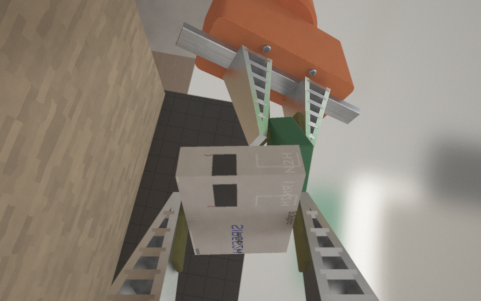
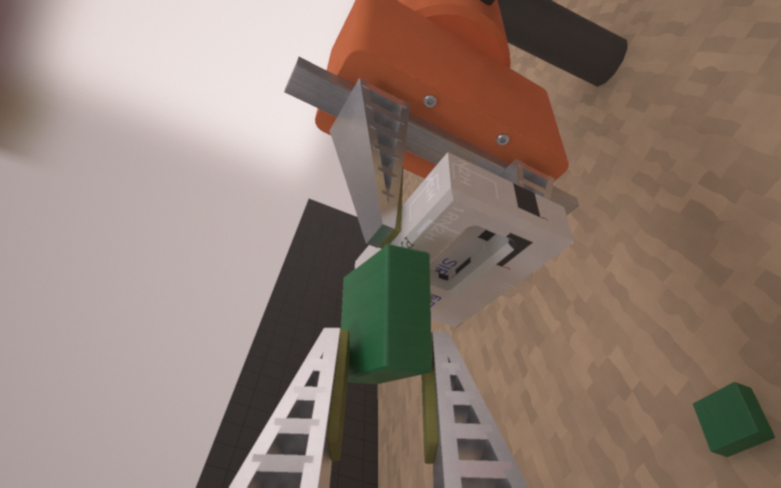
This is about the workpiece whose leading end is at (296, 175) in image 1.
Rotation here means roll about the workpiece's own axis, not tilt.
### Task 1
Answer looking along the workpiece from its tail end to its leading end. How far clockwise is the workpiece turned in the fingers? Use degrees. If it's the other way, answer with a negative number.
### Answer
26

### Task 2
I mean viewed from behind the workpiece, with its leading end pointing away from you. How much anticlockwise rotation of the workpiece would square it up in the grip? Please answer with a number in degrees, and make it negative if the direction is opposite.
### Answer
26
